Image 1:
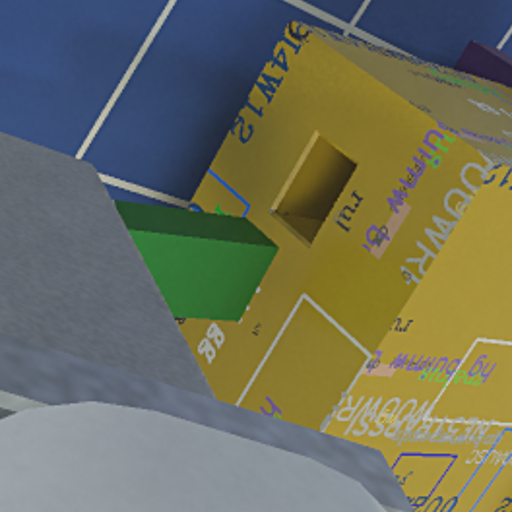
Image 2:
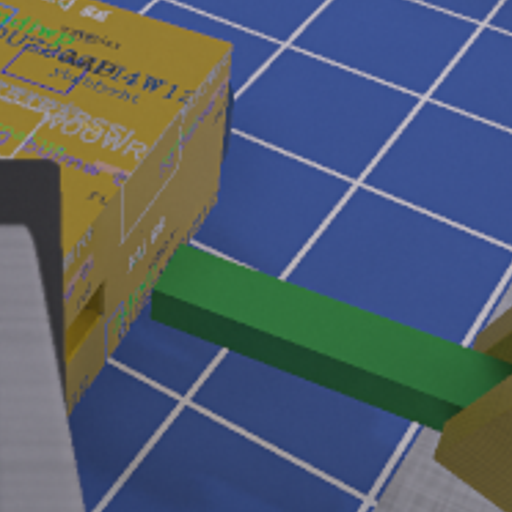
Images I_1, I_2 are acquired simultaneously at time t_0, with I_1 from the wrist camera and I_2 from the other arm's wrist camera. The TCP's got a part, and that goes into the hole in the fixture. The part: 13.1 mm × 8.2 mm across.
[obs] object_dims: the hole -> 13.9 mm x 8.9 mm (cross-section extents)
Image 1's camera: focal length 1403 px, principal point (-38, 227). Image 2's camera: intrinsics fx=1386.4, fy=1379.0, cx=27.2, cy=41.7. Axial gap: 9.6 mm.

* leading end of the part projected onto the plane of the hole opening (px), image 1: (285, 275)
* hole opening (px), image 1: (312, 188)
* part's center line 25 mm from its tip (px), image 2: (293, 329)
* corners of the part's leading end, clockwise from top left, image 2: (181, 242), (178, 273), (150, 319), (152, 288)

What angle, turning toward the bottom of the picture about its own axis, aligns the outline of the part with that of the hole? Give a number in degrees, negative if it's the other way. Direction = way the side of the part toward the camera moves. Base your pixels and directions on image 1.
0

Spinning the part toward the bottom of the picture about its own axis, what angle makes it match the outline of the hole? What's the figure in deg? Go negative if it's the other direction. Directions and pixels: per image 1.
0
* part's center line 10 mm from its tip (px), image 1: (193, 264)

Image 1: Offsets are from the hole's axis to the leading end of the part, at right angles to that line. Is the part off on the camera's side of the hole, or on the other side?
the other side

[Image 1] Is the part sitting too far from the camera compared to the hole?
Yes
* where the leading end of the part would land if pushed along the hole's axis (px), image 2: (119, 262)
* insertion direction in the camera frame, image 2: [-0.86, -0.29, 0.41]

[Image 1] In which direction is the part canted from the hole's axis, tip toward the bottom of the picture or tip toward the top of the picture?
up

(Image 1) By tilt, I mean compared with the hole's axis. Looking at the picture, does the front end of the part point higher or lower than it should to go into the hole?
higher
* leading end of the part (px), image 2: (165, 280)

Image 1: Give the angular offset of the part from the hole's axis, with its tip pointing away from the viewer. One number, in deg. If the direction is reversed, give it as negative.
-1
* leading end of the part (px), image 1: (242, 269)
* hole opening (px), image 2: (85, 322)
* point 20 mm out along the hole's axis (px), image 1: (220, 170)

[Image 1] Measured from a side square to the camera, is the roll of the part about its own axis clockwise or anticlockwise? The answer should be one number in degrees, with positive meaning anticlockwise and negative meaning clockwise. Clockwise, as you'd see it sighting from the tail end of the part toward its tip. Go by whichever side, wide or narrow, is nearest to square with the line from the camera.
-29

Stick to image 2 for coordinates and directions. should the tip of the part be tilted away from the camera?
yes

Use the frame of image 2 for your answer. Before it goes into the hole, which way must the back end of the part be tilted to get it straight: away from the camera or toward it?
The back end must be tilted 2° toward the camera.

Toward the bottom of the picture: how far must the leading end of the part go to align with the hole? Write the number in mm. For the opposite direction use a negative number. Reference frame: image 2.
13

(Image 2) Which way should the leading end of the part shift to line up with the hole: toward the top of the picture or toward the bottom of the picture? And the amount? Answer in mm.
13 mm down
